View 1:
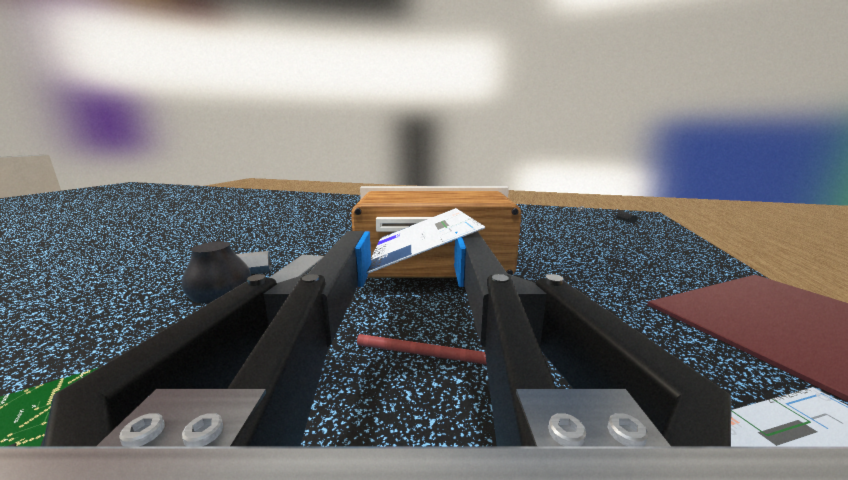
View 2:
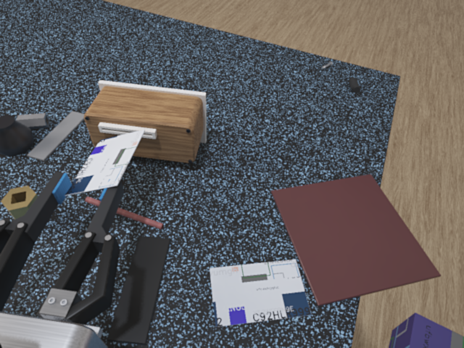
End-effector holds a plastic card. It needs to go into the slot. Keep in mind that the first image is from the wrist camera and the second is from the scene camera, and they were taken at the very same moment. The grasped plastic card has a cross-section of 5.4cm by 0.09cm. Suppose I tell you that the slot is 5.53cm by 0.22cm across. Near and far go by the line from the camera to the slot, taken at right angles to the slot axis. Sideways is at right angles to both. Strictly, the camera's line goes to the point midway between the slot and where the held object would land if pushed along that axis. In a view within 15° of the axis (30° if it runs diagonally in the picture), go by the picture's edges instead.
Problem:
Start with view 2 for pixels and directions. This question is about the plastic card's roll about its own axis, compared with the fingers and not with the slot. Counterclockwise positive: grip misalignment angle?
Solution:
+21°
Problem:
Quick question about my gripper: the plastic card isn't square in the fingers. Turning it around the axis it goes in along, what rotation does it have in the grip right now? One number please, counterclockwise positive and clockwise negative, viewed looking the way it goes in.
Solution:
21°
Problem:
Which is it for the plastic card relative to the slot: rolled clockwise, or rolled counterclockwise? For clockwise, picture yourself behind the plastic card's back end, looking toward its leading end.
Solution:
Counterclockwise
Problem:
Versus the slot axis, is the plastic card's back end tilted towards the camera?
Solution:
Yes
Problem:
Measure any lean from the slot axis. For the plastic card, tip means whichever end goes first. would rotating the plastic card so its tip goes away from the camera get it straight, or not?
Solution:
no
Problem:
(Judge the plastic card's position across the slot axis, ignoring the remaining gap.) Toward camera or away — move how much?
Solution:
2.5 mm away from the camera.
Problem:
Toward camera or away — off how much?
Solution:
2.5 mm toward the camera.
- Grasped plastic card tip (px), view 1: (418, 223)
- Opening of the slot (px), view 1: (420, 225)
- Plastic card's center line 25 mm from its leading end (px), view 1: (419, 229)
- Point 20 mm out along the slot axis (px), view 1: (420, 233)
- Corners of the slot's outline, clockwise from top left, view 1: (381, 223), (459, 223), (459, 226), (381, 226)
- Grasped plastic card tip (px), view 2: (122, 135)
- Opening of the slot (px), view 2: (127, 132)
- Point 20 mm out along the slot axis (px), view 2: (120, 144)
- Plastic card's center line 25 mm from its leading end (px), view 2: (114, 149)
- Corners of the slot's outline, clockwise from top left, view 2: (102, 128), (151, 134), (151, 136), (102, 130)
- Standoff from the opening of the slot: 8.9 mm
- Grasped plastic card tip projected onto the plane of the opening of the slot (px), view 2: (125, 129)
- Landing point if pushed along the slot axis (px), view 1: (418, 220)
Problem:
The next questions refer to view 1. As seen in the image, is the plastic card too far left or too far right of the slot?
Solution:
Too far left
